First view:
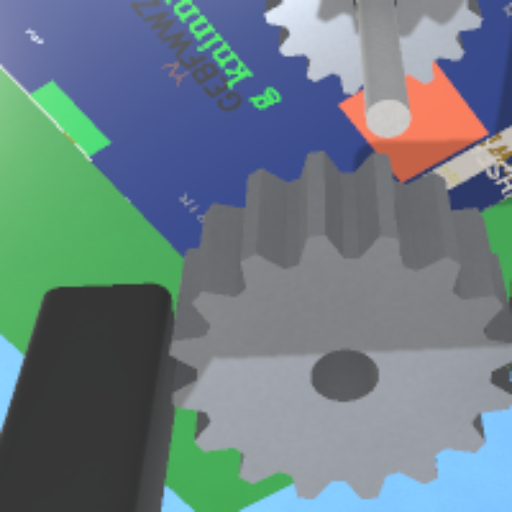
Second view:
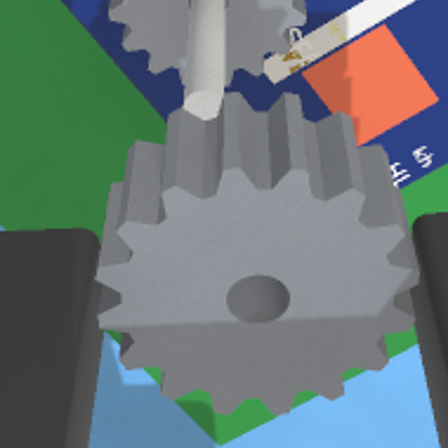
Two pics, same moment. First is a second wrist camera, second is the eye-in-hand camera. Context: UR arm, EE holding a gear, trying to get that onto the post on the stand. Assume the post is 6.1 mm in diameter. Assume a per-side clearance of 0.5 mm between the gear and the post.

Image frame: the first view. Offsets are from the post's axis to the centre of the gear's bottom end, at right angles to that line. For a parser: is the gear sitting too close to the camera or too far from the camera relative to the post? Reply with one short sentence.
It is too far from the camera.
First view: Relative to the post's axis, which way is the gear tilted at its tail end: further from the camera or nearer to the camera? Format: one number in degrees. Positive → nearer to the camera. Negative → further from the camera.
1
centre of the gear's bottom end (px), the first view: (341, 282)
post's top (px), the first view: (388, 118)
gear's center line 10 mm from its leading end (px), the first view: (343, 347)
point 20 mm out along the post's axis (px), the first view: (398, 213)
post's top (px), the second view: (203, 107)
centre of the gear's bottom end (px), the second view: (255, 214)
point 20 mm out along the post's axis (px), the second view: (200, 194)
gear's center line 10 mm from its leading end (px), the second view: (257, 273)
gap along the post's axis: 28.1 mm
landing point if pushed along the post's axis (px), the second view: (251, 88)
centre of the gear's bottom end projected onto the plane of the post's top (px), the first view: (336, 139)
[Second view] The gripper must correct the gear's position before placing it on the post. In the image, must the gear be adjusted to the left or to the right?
To the left
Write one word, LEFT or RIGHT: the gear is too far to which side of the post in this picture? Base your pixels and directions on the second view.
RIGHT
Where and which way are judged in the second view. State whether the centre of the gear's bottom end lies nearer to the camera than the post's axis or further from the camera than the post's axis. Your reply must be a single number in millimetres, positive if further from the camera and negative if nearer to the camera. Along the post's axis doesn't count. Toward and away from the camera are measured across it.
-3.3
